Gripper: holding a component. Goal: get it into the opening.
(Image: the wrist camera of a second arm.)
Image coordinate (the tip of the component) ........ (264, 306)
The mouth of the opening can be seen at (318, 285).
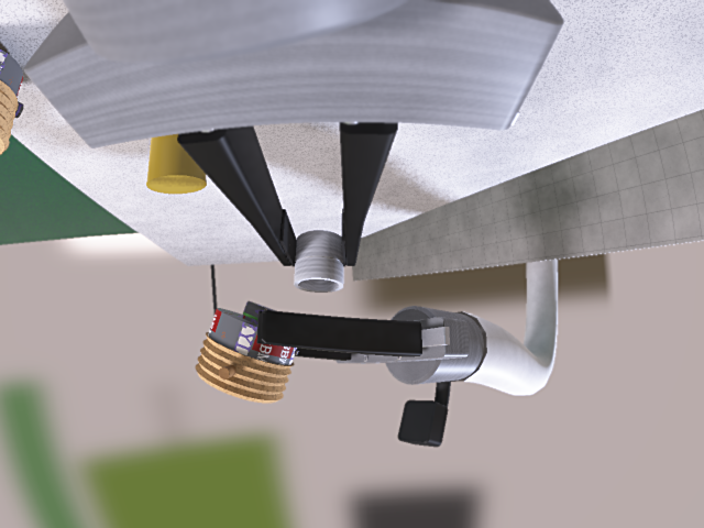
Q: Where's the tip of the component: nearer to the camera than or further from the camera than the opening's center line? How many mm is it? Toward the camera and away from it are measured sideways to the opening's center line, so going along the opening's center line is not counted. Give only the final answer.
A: further, 18.4 mm

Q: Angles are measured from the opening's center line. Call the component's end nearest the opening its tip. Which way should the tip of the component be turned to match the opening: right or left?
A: Left

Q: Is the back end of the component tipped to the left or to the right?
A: left

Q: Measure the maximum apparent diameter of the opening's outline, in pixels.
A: 40 px

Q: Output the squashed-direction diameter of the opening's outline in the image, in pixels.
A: 12 px

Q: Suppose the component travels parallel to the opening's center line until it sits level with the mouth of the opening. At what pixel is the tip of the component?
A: (265, 292)

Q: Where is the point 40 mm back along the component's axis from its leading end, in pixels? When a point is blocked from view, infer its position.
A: (241, 373)

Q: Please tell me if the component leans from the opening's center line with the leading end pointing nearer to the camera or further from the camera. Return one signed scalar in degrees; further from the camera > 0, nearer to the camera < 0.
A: -14

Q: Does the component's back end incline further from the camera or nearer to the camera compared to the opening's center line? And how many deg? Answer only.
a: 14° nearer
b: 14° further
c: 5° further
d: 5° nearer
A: b

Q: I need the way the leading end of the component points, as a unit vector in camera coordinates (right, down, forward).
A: [0.32, -0.93, 0.17]

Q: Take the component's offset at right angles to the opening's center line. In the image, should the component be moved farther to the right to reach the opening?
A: Yes

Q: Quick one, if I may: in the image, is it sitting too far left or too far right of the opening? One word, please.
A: left

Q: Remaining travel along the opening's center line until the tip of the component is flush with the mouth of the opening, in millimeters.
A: 8.5 mm

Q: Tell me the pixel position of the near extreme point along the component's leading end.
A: (261, 306)

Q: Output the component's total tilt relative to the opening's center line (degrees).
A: 21°
